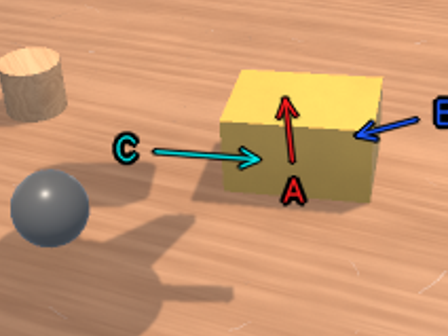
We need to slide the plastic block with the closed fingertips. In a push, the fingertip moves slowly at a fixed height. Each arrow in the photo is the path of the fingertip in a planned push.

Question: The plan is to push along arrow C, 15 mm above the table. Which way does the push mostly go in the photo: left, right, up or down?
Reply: right

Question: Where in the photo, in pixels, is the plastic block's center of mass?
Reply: [303, 134]

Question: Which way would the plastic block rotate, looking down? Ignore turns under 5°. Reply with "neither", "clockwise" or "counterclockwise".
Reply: counterclockwise
